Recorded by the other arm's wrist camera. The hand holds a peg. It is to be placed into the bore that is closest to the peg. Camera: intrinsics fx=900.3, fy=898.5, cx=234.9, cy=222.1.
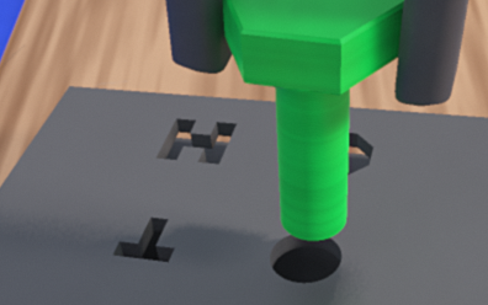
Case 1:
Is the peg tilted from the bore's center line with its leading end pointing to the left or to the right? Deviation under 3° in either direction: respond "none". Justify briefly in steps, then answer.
Leading end at (313, 217)
30 mm back along its center line: (312, 70)
If it were straight, that would be at (304, 69)
The difference has a component of 8.2 px to the right
At about 6.8 px/mm, that's 8.2 / 6.8 = 1.2 mm
Its top leans asin(1.2 / 30) = 2° that way, so its leading end points to the left
Answer: none

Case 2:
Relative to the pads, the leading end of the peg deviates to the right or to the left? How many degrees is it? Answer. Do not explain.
right, 2°

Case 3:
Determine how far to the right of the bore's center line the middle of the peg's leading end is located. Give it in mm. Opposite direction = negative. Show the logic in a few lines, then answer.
Leading end at (313, 217), bore at (305, 256)
Gap along the axis ≈ 9.1 mm
Pushed straight in, it lands at (315, 254)
Its miss has a component of 10.3 px to the right
Scale that way ≈ 5.66 px/mm
Offset = 10.3 / 5.66 = 1.8 mm
Answer: 1.8

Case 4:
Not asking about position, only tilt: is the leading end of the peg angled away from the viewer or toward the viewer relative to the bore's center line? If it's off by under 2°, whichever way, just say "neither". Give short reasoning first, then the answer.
Leading end at (313, 217)
30 mm back along its center line: (312, 70)
If it were straight, that would be at (304, 69)
The difference has a component of 1.3 px toward the viewer
At about 3.78 px/mm, that's 1.3 / 3.78 = 0.3 mm
Its top leans asin(0.3 / 30) = 1° that way, so its leading end points away from the viewer
Answer: neither
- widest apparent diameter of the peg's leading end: 66 px
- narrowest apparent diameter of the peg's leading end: 45 px
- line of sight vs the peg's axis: 47°
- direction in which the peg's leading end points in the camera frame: [0.06, 0.72, 0.69]
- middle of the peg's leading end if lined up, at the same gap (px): (302, 219)
